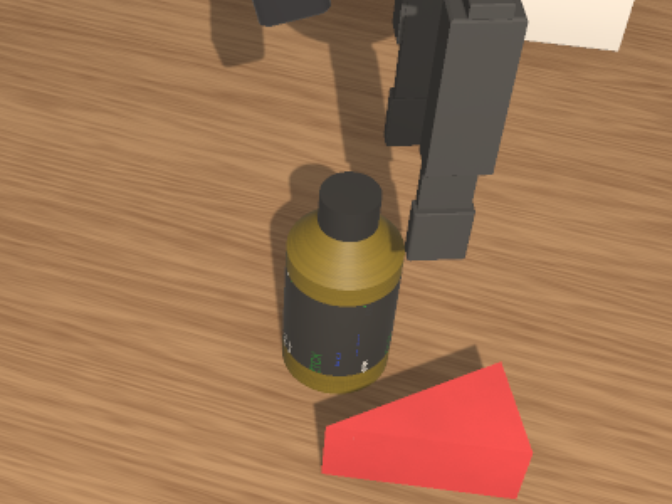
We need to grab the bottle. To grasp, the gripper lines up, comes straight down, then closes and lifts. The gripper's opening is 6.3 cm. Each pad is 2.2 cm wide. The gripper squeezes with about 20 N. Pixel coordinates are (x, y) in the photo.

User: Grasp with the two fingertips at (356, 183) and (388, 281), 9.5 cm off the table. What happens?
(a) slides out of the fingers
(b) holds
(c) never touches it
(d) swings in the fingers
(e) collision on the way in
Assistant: b
